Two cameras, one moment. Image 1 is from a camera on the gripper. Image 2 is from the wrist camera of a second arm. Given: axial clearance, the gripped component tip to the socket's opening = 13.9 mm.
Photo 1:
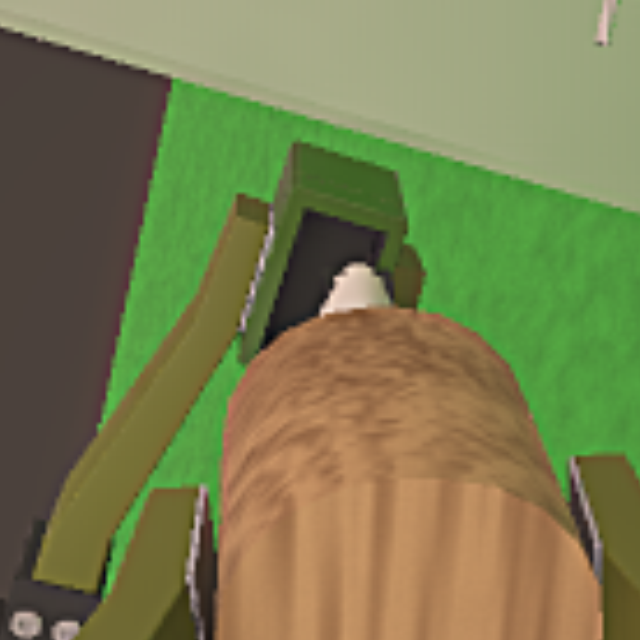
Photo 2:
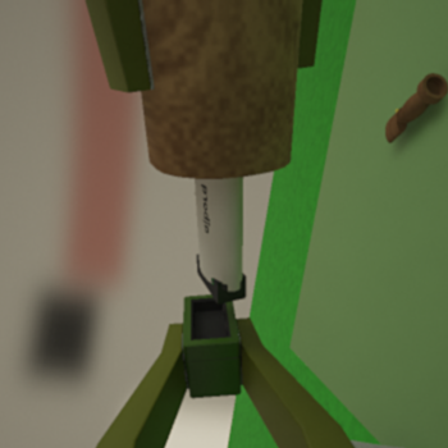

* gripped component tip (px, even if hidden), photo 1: [353, 334]
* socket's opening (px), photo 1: [321, 294]
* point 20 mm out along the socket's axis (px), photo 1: [323, 340]
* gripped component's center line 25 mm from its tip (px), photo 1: [364, 400]
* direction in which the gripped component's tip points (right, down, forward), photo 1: [-0.09, -0.48, 0.87]
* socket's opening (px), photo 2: [209, 316]
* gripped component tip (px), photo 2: [220, 286]
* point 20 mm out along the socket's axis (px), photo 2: [205, 273]
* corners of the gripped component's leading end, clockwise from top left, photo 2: [198, 275], [222, 270], [244, 298], [218, 304]
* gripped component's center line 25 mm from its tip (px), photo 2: [218, 225]
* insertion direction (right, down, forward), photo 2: [0.07, 0.83, 0.56]
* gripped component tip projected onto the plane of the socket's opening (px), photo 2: [222, 315]
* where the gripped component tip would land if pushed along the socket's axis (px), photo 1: [350, 303]
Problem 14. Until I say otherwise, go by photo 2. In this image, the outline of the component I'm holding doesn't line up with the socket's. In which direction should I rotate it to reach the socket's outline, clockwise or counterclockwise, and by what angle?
Clockwise, 16.2°.
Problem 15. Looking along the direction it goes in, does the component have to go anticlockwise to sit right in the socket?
No
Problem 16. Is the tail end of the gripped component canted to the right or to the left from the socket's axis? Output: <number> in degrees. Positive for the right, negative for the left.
+1.5
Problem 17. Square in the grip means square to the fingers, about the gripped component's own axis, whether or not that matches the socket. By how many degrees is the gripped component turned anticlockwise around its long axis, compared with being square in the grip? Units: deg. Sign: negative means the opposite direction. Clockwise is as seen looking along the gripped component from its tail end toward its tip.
-6.6
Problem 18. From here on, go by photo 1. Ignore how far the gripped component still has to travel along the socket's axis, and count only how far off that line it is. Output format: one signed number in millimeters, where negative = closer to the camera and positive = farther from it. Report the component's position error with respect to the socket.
2.0
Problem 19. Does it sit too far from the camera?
Yes.
